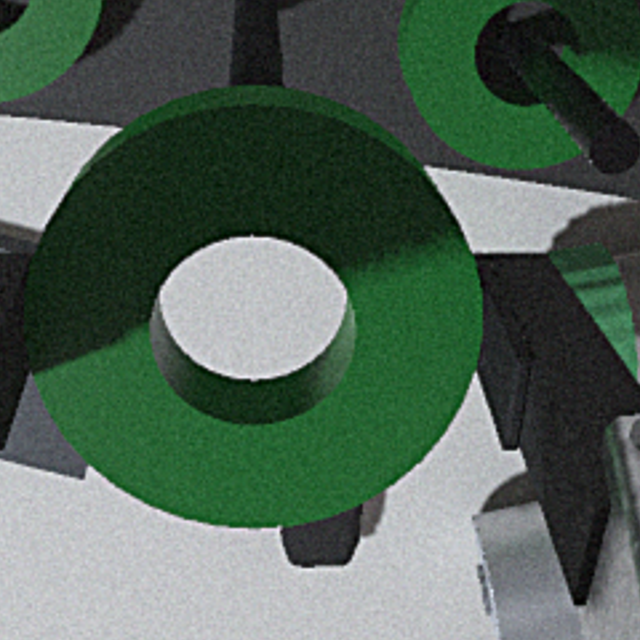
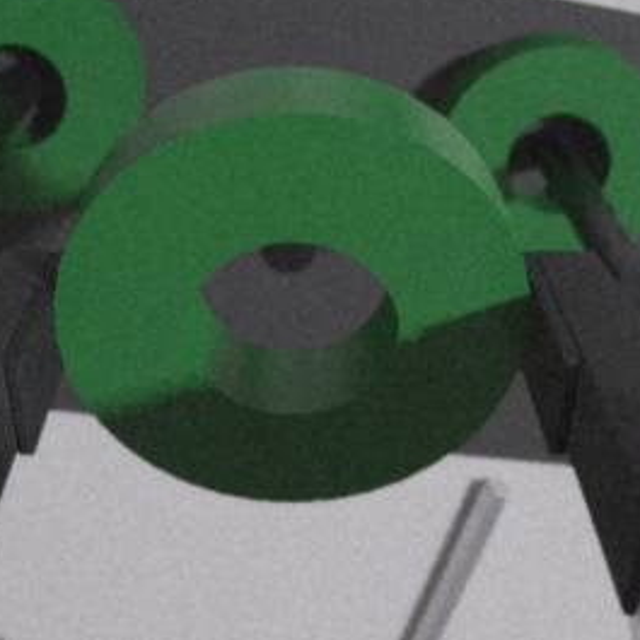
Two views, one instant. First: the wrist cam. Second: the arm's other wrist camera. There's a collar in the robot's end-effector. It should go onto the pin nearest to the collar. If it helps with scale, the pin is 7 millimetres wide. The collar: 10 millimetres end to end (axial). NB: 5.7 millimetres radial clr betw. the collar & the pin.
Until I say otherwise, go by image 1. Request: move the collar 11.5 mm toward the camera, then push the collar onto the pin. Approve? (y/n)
No. Tilt the collar's back end 6 deg away from the camera, pivoting on its leading end. Then make that move, and push it straight on.
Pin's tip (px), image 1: (256,94)
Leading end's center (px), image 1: (253,294)
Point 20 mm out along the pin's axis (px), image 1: (257,150)
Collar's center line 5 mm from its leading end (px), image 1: (253,314)
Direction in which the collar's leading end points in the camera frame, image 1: [0.00, -0.40, 0.92]
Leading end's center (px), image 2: (292,271)
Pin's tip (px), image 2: (288,248)
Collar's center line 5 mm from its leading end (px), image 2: (292,301)
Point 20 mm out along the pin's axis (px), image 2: (288,327)
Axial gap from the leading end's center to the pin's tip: 29.7 mm
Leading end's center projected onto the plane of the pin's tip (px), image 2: (292,160)
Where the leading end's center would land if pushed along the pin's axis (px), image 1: (253,183)
